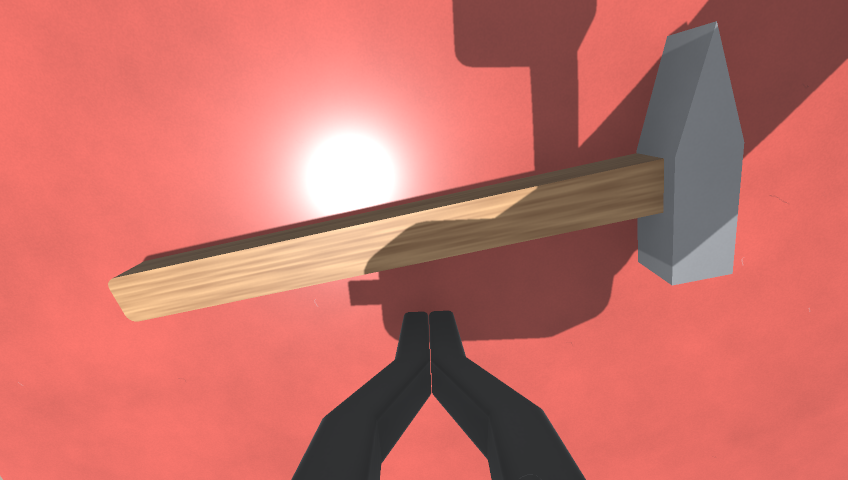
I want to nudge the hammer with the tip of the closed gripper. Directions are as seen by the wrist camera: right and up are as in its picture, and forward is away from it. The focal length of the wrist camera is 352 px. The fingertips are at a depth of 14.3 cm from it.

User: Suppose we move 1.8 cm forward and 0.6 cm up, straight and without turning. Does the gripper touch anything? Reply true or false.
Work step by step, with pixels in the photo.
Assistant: Path of the gripper's tip: (429, 330) to (428, 306)
Height above the table: 1.1 cm to -0.7 cm
After 1.2 cm, a finger hits the table at (428, 301).
Answer: true
